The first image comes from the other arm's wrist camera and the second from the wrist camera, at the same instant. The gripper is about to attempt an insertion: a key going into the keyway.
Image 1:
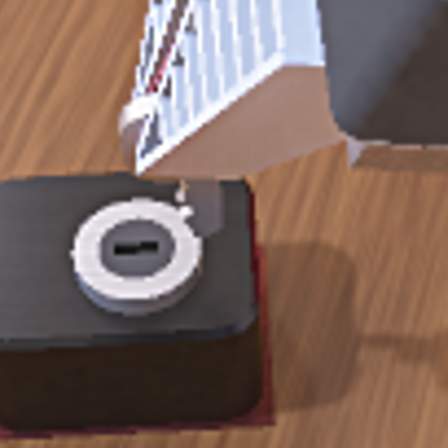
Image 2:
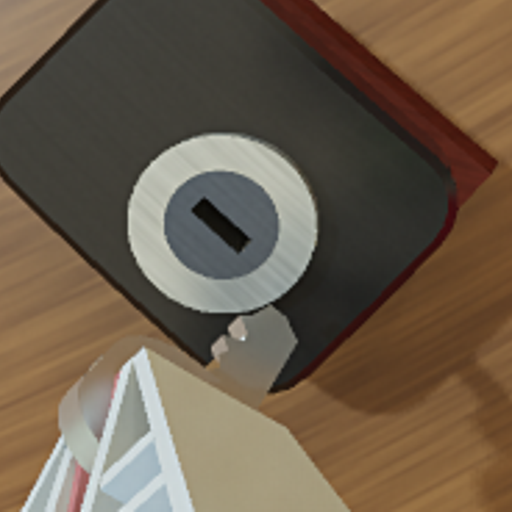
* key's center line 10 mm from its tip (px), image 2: (249, 352)
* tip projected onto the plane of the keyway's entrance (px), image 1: (202, 257)
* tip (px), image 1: (200, 231)
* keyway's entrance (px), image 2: (221, 225)
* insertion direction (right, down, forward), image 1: [0.06, 0.72, 0.69]
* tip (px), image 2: (272, 316)
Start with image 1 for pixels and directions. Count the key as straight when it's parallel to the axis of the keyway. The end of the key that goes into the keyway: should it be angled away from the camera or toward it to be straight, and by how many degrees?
Toward the camera, 14°
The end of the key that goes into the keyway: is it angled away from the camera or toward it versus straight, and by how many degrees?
Away from the camera, 14°
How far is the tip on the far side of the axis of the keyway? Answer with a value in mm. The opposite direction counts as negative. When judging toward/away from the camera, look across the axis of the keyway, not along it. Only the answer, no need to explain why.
-3.4
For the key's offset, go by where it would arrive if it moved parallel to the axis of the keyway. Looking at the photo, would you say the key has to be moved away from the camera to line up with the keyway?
Yes
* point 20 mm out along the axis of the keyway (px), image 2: (195, 253)
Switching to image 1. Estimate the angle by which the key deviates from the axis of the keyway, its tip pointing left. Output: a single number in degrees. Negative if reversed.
0
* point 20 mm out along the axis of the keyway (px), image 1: (126, 169)
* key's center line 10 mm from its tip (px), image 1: (198, 203)
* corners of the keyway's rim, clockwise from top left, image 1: (114, 244), (158, 241), (158, 252), (114, 255)
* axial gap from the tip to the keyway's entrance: 6.7 mm
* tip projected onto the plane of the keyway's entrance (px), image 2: (277, 305)
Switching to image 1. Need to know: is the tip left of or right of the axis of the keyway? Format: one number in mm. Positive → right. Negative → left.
11.0
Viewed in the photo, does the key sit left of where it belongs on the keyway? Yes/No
No
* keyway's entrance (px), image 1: (136, 248)
